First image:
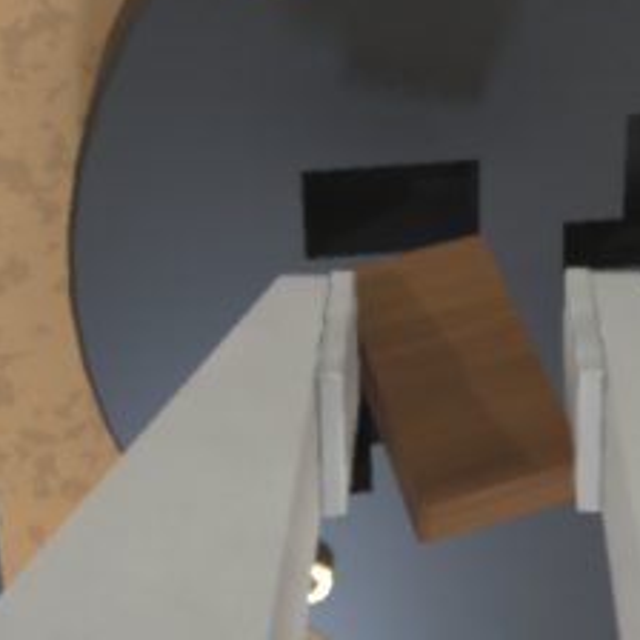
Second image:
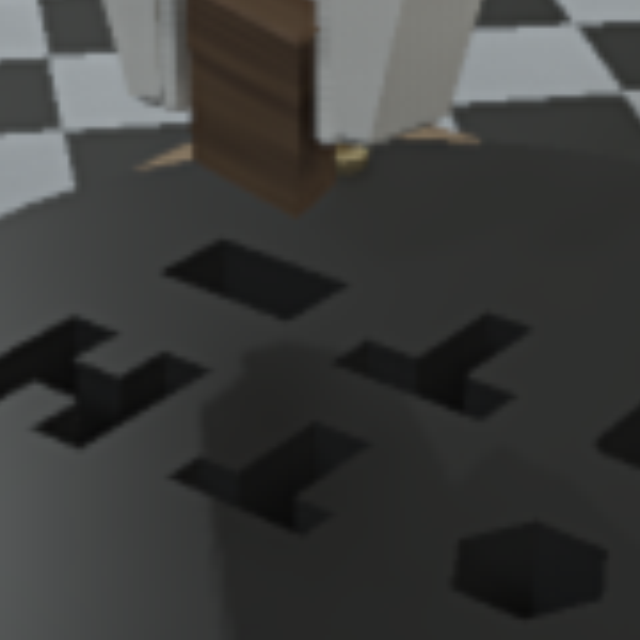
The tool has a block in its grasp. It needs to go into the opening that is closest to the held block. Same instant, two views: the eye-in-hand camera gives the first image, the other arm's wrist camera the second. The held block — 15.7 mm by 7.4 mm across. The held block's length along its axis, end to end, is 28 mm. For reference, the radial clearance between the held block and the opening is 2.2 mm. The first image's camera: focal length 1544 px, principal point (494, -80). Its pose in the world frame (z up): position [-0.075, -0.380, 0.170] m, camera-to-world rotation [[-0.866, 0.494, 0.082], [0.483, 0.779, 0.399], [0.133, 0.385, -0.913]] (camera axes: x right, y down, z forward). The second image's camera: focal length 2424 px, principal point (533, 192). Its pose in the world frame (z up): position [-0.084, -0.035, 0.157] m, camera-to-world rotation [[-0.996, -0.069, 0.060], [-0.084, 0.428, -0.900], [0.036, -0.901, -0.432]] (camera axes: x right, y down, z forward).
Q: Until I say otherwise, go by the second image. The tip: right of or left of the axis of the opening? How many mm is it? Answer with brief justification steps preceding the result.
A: Tip at (263, 175), opening at (253, 278)
Gap along the axis ≈ 13.4 mm
Pushed straight in, it lands at (264, 276)
Its miss has a component of 11.1 px right
Scale that way ≈ 8.39 px/mm
Offset = 11.1 / 8.39 = 1.3 mm
Answer: right, 1.3 mm
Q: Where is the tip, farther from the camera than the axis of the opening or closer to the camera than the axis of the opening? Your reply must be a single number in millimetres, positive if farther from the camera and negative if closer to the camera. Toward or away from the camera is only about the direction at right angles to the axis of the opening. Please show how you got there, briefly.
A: The second image: tip at (263, 175), opening at (253, 278)
The first image: tip at (407, 270), opening at (391, 209)
Let g be the gap along the axis, d the offset away from the second image's camera, and s the offset to the right in the second image
s ≈ 1.3 mm
In the second image it looks 12.1 mm out along the axis: 0.89 g + 0.47 d = 12.1
In the first image it looks 6.5 mm out along the axis: 0.55 g - 0.68 d - 0.48 s = 6.5
Solving: g = 13.4 mm, d = 0.4 mm
Answer: 0.4
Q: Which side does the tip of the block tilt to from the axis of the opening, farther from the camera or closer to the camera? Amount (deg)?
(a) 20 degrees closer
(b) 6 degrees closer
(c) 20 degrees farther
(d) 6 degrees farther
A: c
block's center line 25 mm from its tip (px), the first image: (489, 471)
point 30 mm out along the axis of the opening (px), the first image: (414, 384)
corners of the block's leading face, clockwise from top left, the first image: (341, 268), (472, 235), (470, 272), (342, 306)
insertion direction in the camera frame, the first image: [-0.13, -0.39, 0.91]
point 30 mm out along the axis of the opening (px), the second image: (250, 46)
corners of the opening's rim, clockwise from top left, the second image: (157, 272), (222, 237), (350, 284), (287, 322)
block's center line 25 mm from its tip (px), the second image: (263, 16)
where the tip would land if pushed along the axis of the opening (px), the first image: (398, 200)
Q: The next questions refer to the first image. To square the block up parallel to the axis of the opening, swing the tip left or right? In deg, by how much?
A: right, 12 degrees
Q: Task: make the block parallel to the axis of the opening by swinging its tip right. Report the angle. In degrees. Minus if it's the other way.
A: 12
